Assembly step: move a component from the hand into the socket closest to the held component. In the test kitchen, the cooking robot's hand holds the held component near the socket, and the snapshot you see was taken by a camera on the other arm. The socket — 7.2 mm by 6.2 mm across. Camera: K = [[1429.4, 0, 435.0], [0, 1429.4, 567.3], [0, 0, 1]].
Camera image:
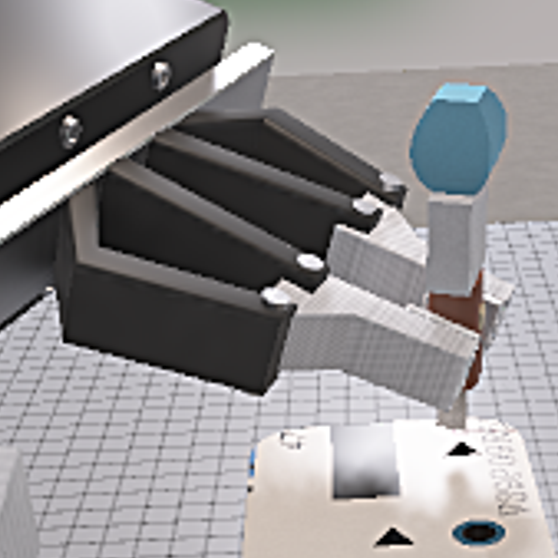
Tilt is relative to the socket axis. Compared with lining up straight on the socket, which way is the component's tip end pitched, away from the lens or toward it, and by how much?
Away from the lens, 4°
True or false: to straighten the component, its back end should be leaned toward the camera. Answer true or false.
false
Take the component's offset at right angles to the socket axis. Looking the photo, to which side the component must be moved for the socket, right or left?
Right
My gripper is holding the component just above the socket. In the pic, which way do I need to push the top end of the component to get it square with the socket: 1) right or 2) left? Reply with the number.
2
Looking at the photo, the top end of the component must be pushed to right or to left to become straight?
left
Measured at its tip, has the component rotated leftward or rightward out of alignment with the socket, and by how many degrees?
Leftward, 3°
